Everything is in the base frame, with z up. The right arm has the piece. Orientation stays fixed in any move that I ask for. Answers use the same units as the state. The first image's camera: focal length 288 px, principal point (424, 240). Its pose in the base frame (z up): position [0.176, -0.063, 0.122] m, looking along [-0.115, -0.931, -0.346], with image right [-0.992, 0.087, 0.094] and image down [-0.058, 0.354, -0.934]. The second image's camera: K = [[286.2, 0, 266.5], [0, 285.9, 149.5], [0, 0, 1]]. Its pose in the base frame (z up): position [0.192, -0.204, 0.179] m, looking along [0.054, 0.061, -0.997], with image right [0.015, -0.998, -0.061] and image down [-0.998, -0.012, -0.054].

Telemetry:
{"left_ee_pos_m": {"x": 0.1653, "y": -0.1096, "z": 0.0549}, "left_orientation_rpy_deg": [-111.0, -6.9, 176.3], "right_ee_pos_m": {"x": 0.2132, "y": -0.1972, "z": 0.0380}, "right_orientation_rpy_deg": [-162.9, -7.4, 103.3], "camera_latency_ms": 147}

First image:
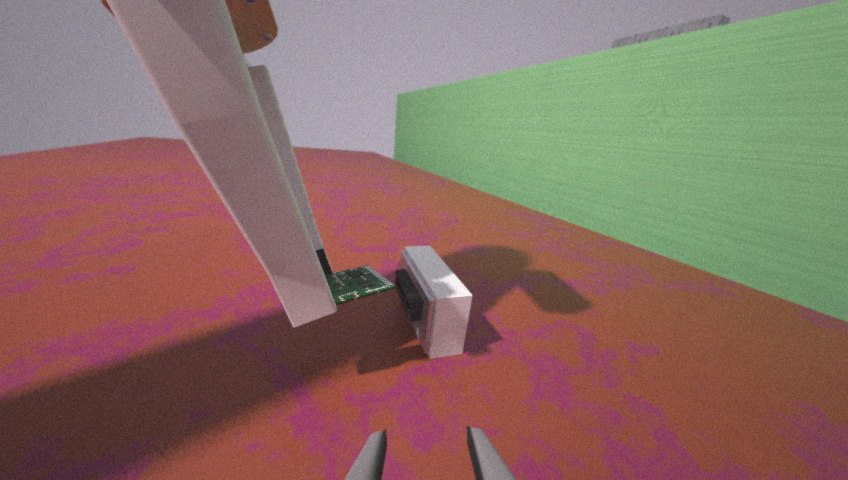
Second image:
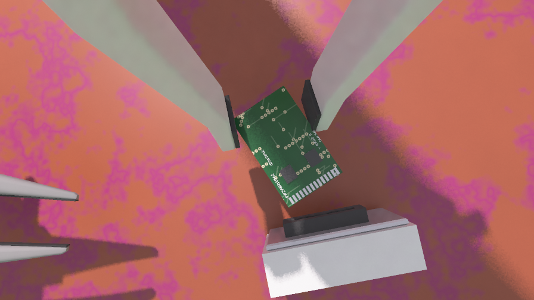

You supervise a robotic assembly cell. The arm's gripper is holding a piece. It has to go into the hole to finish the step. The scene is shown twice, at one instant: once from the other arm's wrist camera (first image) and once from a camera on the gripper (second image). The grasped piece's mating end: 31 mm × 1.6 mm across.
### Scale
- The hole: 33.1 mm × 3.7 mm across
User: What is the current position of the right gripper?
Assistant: {"x": 0.2132, "y": -0.1972, "z": 0.0380}
